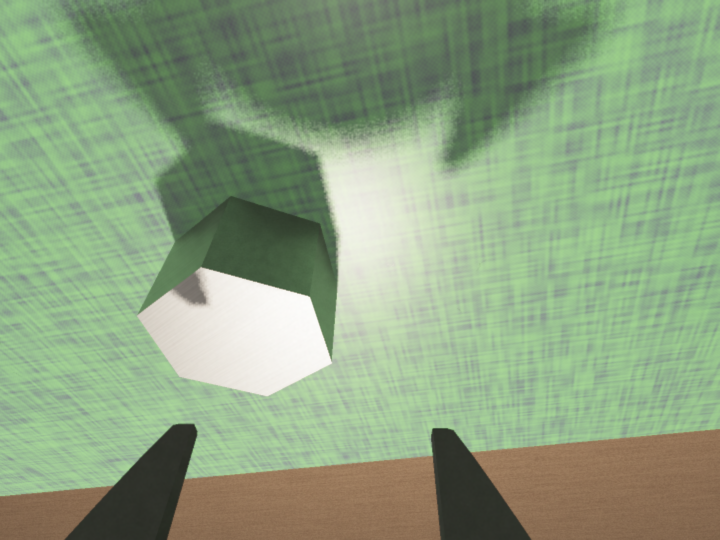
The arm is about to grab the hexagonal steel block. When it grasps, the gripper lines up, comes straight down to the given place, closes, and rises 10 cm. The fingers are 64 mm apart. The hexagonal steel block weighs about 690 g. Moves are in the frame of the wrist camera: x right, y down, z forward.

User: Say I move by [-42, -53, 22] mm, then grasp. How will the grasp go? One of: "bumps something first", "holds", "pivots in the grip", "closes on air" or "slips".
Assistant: bumps something first

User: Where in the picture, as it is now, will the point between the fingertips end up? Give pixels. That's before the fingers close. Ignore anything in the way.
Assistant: [189, 238]

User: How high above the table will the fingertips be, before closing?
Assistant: 13 mm

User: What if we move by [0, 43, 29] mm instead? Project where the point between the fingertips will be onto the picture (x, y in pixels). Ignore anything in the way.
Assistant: [322, 527]

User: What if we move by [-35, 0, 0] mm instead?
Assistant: [184, 429]

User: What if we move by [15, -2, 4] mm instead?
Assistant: [367, 416]

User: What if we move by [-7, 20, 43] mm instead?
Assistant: [306, 443]

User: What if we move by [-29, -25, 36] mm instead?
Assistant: [241, 322]

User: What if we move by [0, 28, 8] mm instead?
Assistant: [316, 518]
